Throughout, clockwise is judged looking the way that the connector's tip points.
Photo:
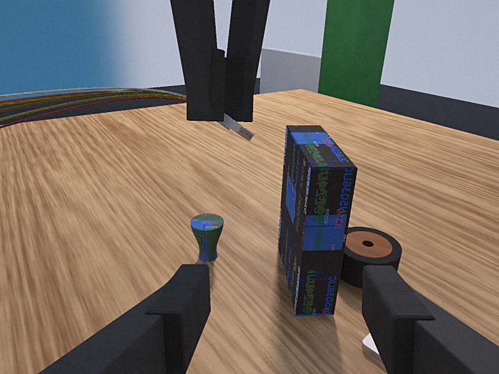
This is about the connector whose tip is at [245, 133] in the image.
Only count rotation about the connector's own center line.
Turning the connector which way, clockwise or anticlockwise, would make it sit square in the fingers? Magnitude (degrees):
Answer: Clockwise, 19°
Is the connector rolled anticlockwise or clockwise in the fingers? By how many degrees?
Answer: Anticlockwise, 19°
